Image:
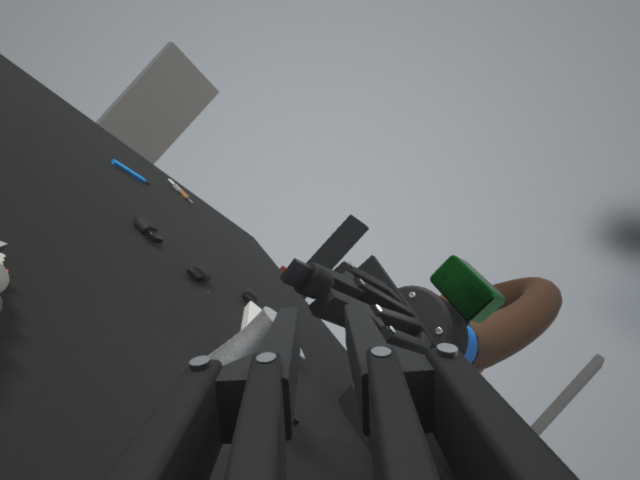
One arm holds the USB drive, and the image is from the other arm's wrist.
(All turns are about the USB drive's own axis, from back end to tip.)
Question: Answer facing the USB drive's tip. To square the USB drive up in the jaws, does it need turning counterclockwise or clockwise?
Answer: Clockwise

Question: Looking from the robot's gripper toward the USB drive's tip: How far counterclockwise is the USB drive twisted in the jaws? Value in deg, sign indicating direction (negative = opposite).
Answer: -13

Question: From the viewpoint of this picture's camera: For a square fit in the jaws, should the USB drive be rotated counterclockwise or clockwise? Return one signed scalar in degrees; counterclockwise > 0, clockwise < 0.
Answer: -13

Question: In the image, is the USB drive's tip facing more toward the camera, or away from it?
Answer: Toward

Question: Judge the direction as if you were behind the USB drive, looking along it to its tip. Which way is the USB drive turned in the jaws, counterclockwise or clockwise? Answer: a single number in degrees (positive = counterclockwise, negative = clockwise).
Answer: -13
